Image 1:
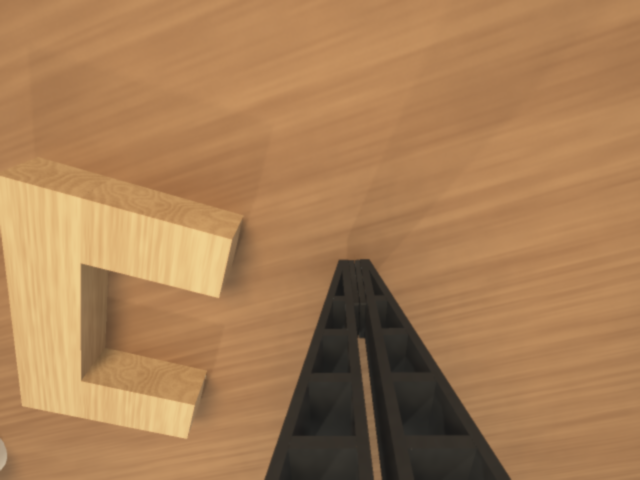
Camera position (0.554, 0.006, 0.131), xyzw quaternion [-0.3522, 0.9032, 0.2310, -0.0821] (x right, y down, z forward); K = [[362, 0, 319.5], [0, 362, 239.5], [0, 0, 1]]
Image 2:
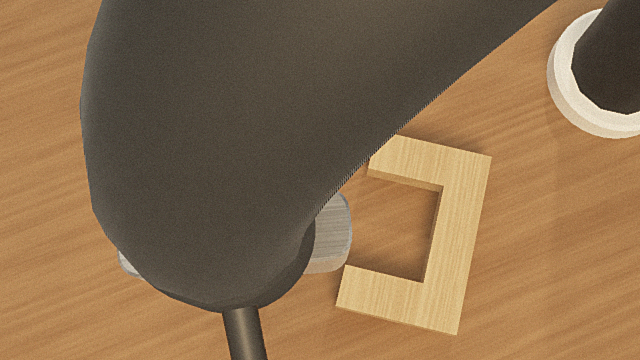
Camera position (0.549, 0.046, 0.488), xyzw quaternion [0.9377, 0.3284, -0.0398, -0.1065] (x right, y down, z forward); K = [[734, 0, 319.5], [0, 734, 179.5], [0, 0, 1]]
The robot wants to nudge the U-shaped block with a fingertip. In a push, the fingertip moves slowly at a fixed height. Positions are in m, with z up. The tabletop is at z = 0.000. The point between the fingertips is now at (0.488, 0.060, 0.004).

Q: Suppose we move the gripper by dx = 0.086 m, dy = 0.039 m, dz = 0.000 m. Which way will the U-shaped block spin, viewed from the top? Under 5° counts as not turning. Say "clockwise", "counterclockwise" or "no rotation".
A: counterclockwise

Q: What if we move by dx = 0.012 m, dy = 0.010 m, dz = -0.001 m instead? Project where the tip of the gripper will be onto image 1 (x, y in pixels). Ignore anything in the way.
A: (316, 271)

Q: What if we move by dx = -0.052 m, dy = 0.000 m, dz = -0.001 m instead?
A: (433, 337)

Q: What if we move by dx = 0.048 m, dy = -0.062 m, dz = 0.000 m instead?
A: (384, 68)

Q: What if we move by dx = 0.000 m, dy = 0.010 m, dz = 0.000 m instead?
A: (336, 289)

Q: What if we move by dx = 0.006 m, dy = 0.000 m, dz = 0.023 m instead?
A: (346, 302)
